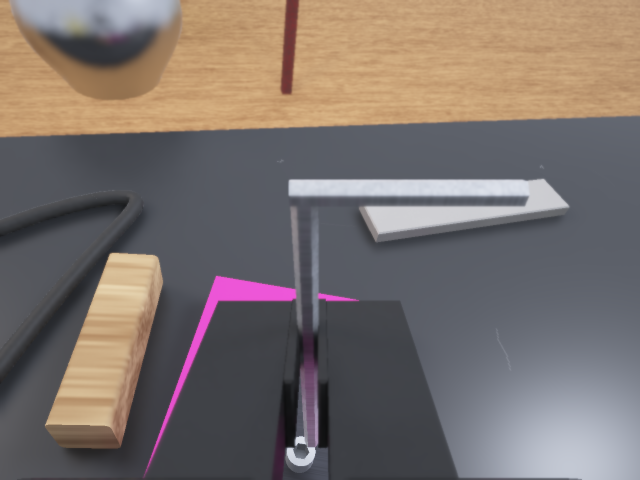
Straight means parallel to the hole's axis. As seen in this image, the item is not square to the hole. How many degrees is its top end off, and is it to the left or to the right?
7 degrees, to the left

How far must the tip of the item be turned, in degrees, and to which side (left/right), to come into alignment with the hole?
7 degrees, left

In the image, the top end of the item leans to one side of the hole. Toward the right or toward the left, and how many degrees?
Toward the left, 7°

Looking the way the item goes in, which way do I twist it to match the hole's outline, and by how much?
Clockwise, 7°

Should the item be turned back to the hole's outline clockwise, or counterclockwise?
clockwise

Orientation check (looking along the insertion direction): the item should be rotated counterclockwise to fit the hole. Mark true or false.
False

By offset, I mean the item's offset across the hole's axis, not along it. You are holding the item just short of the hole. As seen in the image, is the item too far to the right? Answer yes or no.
Yes
